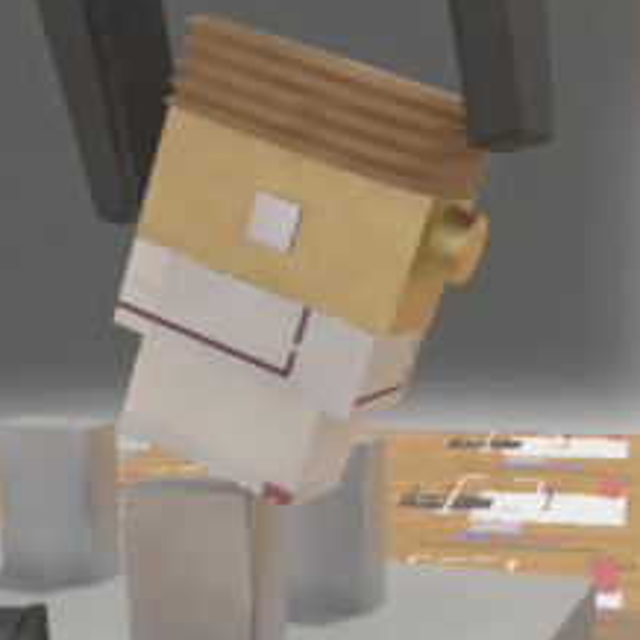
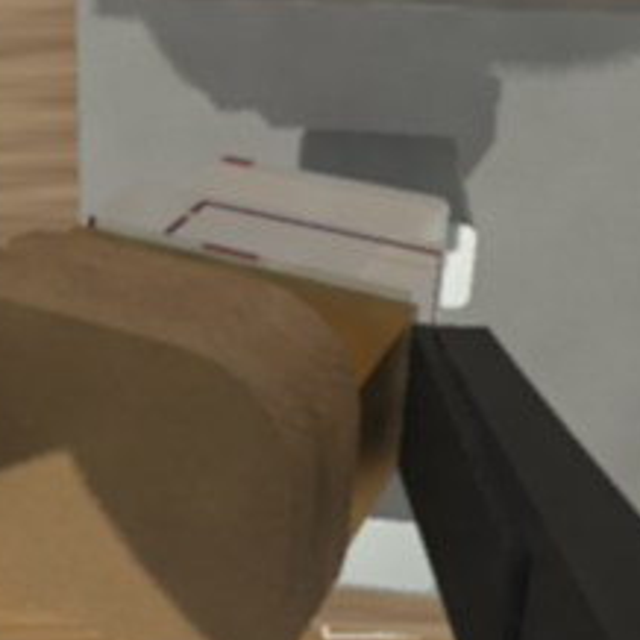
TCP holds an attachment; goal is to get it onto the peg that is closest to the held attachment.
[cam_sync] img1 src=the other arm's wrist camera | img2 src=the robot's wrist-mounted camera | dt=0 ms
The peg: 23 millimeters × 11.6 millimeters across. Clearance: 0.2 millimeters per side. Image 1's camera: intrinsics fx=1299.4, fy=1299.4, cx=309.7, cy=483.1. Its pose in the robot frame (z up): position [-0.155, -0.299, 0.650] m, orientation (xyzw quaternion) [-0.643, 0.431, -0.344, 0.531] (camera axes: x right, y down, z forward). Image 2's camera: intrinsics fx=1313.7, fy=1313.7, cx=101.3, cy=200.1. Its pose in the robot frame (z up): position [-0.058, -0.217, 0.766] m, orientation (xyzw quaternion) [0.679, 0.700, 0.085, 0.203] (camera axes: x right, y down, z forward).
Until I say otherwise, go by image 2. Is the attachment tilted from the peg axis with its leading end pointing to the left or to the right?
Right
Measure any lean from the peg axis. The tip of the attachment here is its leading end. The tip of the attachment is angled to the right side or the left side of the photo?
It is angled to the right side.
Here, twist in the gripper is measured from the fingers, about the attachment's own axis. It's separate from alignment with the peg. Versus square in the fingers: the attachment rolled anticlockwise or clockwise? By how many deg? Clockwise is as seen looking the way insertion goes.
0°
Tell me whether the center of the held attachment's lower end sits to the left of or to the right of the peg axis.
Left
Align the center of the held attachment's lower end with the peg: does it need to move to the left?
No
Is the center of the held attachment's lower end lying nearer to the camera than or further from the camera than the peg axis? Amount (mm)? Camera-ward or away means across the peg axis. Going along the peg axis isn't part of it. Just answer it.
Nearer, 5.1 mm
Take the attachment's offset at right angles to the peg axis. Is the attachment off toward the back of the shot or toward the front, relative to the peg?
Toward the front
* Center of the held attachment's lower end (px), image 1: [229, 458]
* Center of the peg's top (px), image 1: [202, 483]
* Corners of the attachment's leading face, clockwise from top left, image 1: [114, 428], [175, 411], [340, 486], [291, 511]
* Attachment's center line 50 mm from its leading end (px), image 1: [334, 121]
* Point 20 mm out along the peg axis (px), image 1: [198, 352]
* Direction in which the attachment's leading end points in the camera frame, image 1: [-0.30, 0.90, 0.32]
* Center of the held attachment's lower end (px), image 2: [326, 242]
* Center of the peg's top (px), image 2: [380, 261]
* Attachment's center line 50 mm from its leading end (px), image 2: [134, 442]
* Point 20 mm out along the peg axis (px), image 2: [384, 337]
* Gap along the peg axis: 5.1 mm
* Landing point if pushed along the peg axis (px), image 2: [326, 225]
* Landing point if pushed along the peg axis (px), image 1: [230, 492]
